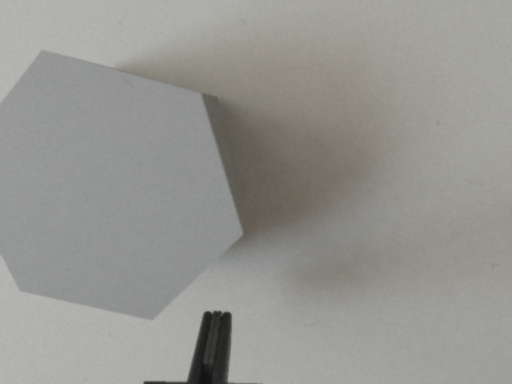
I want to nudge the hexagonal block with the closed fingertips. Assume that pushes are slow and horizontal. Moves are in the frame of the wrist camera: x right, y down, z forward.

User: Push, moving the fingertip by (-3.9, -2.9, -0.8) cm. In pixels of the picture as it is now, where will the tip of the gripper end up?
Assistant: (107, 257)

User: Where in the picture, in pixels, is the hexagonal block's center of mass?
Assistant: (129, 183)

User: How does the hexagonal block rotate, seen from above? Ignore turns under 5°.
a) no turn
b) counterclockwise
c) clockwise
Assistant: c
